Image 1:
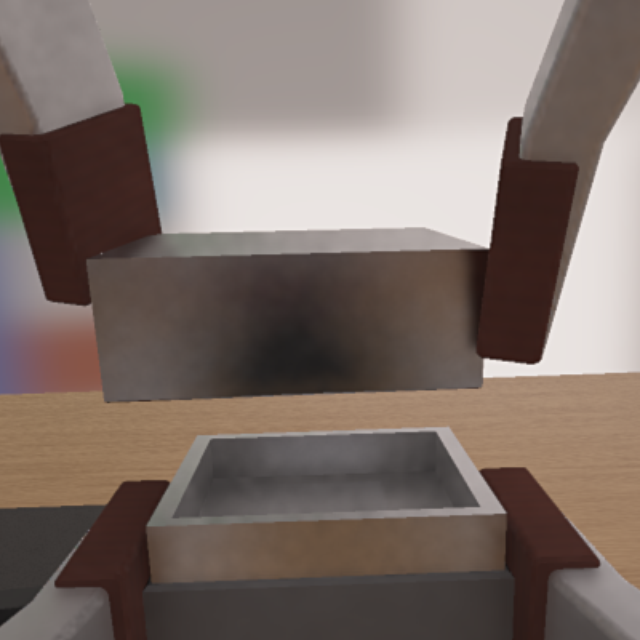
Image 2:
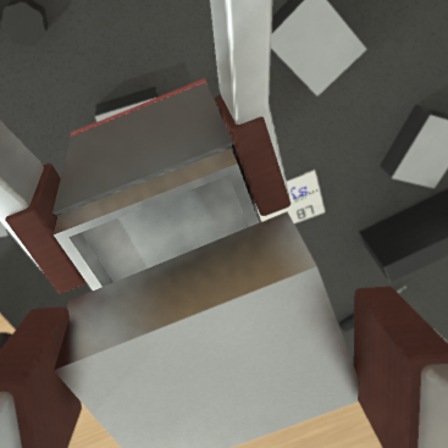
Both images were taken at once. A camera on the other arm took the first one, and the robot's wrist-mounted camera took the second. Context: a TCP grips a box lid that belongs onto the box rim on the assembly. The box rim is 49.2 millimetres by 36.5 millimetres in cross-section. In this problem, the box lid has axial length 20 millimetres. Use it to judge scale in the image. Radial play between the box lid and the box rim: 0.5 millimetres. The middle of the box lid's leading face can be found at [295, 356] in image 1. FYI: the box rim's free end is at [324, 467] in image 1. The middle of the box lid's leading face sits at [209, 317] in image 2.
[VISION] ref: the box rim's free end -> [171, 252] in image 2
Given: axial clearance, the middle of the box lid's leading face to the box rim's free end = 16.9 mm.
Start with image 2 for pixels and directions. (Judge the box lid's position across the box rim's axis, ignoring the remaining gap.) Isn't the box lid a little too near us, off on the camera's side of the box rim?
No
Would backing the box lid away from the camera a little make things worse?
Yes
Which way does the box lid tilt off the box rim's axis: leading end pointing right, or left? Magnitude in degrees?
Right, 1°
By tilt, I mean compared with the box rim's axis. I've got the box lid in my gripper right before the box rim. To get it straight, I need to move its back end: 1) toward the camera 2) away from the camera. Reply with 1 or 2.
2
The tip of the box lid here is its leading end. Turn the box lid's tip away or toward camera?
toward
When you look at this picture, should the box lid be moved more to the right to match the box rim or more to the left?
left
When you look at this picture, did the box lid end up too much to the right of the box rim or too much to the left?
right
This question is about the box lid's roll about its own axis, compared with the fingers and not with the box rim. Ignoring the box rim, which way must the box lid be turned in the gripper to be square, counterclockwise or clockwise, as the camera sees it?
It must be turned clockwise in the gripper.
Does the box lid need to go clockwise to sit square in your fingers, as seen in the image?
Yes
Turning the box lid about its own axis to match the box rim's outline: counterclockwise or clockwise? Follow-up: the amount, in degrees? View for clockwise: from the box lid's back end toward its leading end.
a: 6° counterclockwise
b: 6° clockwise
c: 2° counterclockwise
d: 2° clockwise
d
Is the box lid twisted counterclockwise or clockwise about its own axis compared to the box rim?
Counterclockwise
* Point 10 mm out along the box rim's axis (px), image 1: [322, 409]
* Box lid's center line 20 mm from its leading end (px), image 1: [290, 241]
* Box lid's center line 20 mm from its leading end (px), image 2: [221, 384]
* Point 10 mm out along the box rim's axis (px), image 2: [175, 277]
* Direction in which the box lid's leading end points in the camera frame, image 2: [-0.11, -0.47, 0.88]
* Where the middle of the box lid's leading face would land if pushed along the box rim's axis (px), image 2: [200, 272]
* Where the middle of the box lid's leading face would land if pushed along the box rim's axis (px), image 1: [298, 446]
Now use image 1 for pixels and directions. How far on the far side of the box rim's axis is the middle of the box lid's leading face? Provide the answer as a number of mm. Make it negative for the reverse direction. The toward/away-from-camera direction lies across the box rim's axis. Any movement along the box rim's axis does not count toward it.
+10.2
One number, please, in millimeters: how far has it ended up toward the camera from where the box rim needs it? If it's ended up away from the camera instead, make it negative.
-10.2 mm
